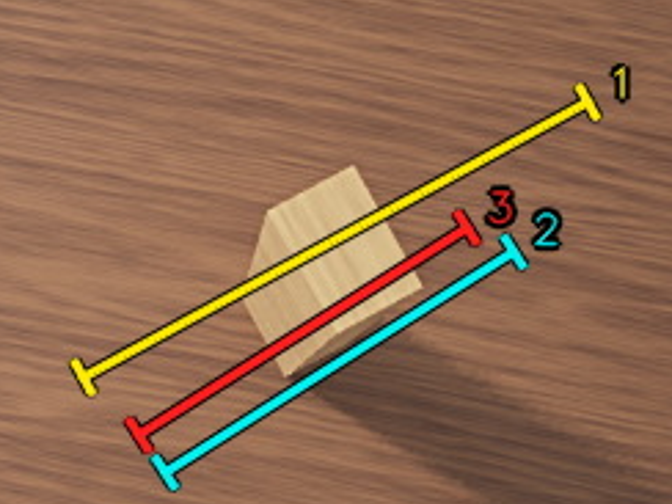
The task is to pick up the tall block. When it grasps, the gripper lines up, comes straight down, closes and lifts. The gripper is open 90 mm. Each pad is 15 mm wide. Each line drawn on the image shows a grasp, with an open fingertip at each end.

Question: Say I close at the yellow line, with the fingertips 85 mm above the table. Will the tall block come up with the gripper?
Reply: No.
